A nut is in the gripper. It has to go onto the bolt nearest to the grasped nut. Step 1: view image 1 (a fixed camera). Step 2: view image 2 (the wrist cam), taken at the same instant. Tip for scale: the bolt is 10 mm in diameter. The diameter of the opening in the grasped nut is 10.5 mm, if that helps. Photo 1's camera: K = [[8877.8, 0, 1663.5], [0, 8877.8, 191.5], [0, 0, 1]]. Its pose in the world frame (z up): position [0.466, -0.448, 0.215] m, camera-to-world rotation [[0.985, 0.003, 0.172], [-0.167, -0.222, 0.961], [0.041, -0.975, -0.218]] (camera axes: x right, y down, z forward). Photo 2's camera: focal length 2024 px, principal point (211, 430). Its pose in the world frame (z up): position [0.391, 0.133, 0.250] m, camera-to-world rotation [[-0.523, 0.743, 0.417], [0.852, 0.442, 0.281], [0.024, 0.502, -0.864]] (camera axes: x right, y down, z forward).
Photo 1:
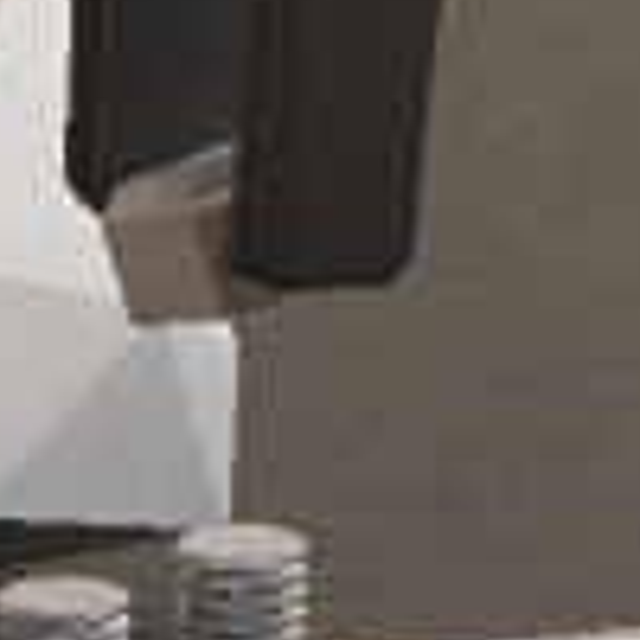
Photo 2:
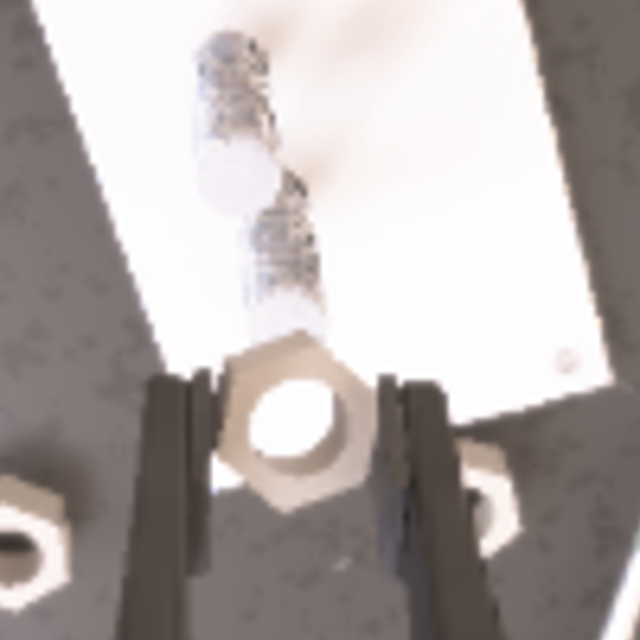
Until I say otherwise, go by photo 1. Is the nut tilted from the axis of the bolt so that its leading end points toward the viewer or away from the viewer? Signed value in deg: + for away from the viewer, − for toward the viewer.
2
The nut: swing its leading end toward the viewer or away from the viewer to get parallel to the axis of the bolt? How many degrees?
2° toward
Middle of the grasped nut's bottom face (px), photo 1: (246, 283)
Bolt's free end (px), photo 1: (239, 540)
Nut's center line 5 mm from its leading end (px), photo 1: (227, 221)
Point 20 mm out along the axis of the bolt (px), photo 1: (241, 280)
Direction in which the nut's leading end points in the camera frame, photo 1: [0.24, 0.93, 0.29]
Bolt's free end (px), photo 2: (287, 328)
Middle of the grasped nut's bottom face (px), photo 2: (285, 409)
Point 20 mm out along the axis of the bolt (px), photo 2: (297, 412)
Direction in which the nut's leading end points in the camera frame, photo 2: [-0.15, -0.25, 0.96]
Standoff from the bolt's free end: 20.1 mm
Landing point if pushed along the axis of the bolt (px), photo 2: (276, 325)
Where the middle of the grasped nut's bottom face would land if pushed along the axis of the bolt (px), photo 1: (245, 545)
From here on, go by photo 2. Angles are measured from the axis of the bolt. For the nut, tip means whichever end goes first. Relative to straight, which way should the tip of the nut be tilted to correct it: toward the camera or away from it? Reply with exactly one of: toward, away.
toward
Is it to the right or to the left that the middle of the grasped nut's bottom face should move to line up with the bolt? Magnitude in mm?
1.3 mm right
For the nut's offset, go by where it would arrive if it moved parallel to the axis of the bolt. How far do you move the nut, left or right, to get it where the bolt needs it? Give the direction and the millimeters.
1.3 mm right
